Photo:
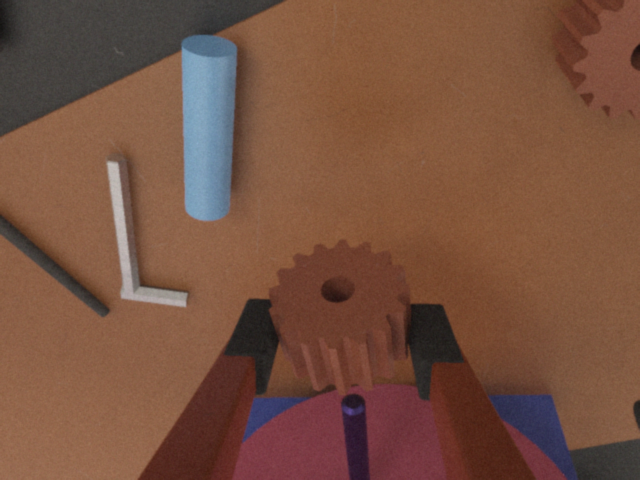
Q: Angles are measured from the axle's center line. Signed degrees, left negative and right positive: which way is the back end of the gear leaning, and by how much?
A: -3°
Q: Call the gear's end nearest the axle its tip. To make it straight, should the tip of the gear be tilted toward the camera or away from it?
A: The tip should be tilted 3° toward the camera.
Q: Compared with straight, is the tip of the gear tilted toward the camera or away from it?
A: The tip is tilted 3° away from the camera.
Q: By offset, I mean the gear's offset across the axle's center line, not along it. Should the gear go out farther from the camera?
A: Yes
